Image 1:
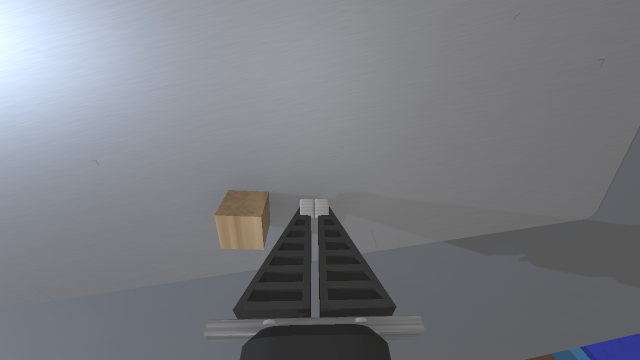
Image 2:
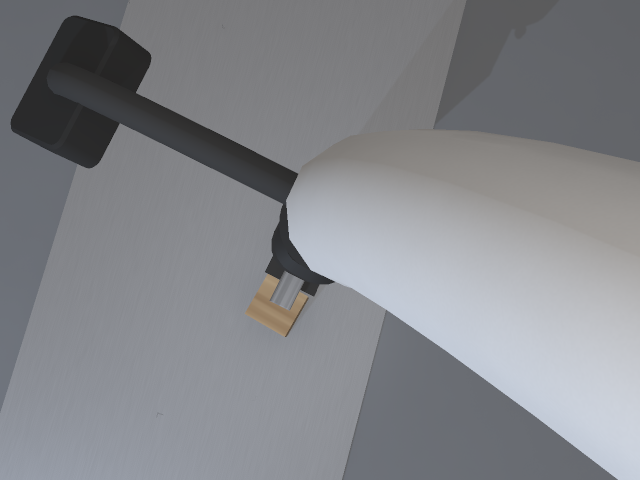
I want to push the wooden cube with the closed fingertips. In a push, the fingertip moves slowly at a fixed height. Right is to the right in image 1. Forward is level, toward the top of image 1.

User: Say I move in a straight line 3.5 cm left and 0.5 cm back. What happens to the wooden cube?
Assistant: It slides along with almost no turn.

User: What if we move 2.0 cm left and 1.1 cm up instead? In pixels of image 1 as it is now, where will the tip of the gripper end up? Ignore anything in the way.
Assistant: (281, 219)
